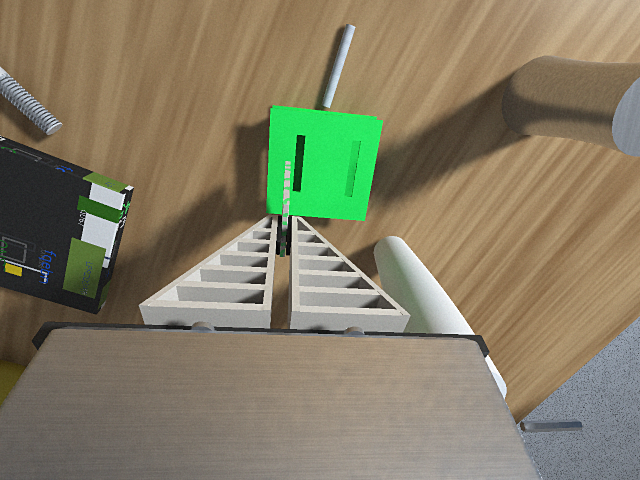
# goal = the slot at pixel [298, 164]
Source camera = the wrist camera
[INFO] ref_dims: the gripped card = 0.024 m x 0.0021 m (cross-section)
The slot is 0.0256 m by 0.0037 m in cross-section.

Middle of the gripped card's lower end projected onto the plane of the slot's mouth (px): (286, 180)

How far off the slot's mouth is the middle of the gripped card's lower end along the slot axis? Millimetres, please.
Can't tell exactly when looking along the axis: probably 0 to 15 mm. A look from the side would help.
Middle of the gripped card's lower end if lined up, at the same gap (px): (298, 169)

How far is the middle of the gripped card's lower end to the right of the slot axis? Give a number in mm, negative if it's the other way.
-4.9

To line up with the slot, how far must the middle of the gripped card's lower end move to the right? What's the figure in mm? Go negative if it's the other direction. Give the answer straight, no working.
4.9

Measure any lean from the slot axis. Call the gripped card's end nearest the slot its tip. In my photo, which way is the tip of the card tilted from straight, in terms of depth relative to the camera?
Toward the camera

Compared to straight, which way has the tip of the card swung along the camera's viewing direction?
Toward the camera
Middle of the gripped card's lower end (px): (286, 186)

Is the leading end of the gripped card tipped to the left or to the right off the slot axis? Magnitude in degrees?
Left, 1°

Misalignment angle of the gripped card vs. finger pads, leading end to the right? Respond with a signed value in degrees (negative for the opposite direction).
0

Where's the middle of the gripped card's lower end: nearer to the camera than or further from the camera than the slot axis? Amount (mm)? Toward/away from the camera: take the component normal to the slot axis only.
Further, 7.7 mm

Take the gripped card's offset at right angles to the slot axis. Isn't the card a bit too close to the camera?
No
